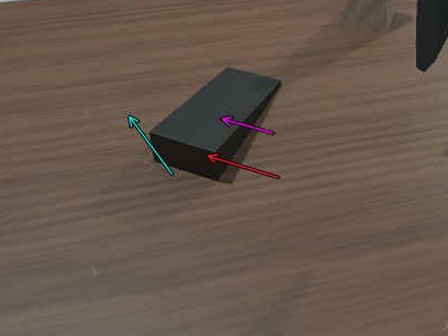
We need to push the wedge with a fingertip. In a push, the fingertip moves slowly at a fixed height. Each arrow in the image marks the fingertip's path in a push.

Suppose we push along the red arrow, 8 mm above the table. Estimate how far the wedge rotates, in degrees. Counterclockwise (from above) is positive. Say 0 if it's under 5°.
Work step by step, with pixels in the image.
The push goes from (278, 177) to (208, 156).
In the image, it goes mostly left.
The center of mass is at (213, 122).
The push's line passes below the center of mass.
Pushing left, below the center of mass, turns it clockwise.
Answer: -15
